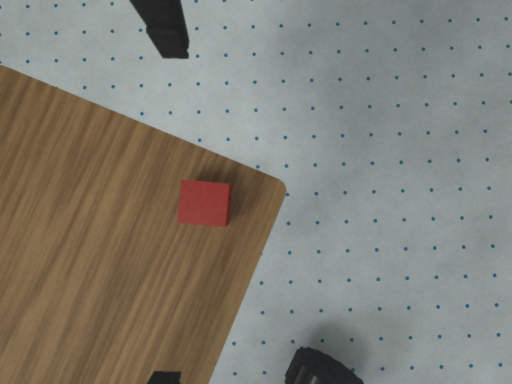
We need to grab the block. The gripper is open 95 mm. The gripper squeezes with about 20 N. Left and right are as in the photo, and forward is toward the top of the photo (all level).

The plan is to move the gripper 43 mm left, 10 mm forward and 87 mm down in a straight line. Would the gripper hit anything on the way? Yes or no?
No
